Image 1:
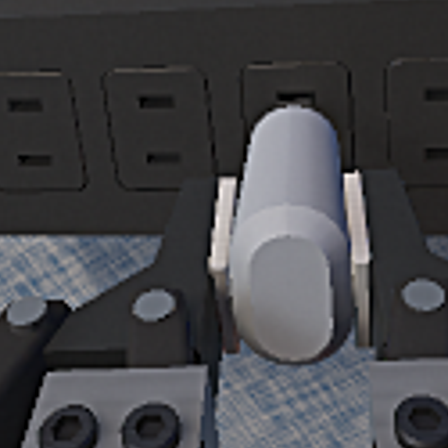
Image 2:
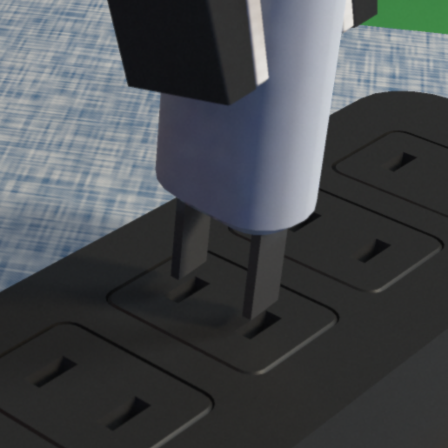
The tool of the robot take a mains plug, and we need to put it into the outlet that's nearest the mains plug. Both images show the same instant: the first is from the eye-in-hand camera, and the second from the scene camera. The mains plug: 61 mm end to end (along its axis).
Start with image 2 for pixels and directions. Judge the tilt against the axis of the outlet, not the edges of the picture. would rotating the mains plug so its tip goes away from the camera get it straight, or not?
no
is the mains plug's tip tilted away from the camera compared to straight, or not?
yes
